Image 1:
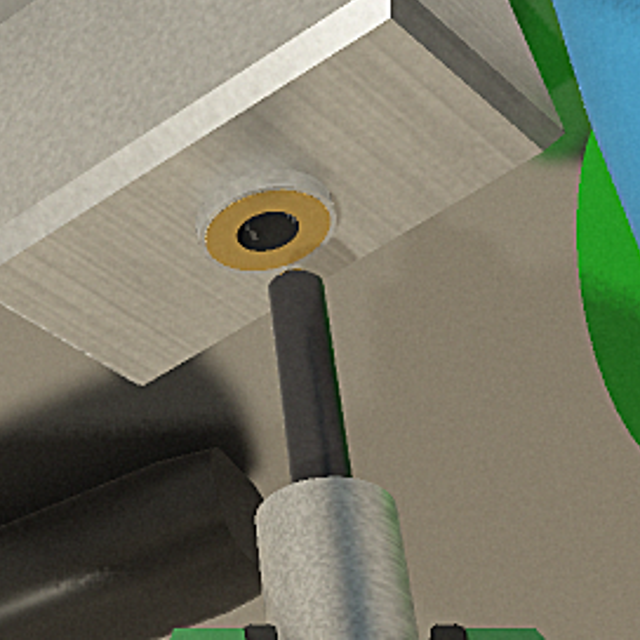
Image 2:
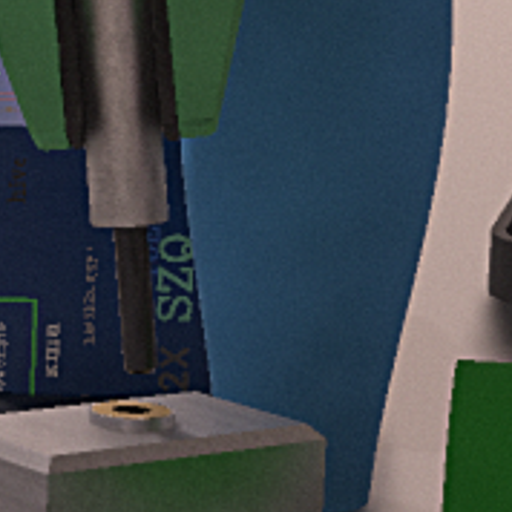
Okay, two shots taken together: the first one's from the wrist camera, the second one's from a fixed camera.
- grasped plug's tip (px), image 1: [294, 280]
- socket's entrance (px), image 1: [267, 231]
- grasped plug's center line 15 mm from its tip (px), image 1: [320, 472]
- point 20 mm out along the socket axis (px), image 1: [333, 481]
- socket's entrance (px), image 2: [131, 410]
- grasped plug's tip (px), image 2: [141, 372]
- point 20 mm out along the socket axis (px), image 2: [138, 242]
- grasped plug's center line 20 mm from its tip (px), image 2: [128, 204]
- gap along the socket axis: 4.6 mm
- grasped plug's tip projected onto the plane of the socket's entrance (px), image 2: [139, 410]
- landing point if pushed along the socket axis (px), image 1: [280, 228]
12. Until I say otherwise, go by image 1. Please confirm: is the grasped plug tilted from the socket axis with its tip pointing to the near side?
no
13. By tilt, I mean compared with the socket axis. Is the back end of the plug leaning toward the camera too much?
Yes
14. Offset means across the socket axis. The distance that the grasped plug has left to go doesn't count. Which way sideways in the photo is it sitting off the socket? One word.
right
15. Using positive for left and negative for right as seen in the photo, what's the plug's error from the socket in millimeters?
-1.0 mm
